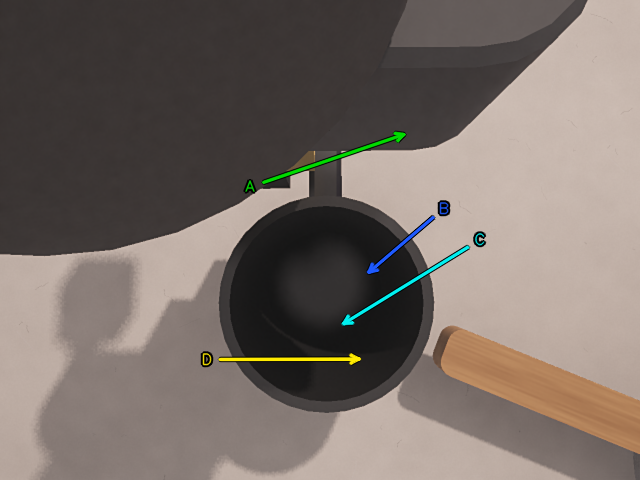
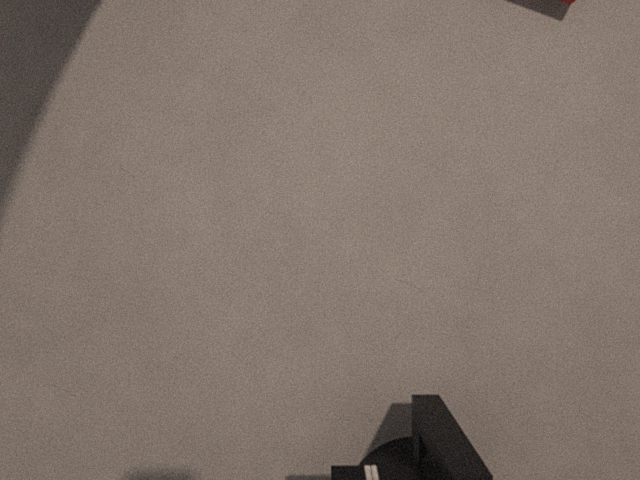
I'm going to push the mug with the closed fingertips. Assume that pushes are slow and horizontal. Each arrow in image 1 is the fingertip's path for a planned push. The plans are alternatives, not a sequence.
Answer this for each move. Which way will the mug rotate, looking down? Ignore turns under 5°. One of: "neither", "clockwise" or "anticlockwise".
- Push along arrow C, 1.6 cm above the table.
clockwise
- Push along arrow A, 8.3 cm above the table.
clockwise
